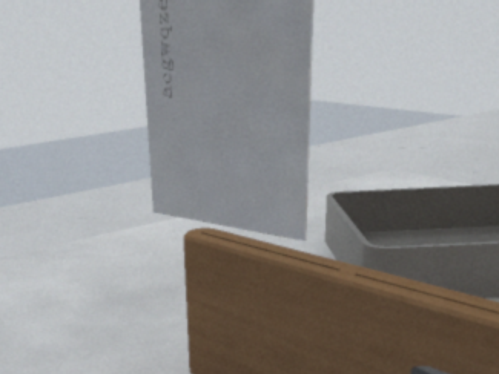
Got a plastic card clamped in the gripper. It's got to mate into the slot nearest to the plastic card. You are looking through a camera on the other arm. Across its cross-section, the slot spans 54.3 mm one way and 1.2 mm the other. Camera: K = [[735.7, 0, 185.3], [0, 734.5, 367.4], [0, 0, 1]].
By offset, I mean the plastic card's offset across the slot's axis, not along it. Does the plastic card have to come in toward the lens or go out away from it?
out

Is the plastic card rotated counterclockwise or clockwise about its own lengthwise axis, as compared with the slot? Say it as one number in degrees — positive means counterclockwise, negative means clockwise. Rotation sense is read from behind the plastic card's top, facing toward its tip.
7

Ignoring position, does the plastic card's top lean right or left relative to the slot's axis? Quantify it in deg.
0°
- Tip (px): [223, 225]
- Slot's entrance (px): [264, 249]
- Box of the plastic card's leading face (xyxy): [156, 212, 301, 240]
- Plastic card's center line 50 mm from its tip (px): [219, 31]
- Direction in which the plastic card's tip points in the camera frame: [0.04, 0.89, 0.45]
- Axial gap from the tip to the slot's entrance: 8.5 mm
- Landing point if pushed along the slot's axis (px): [224, 254]
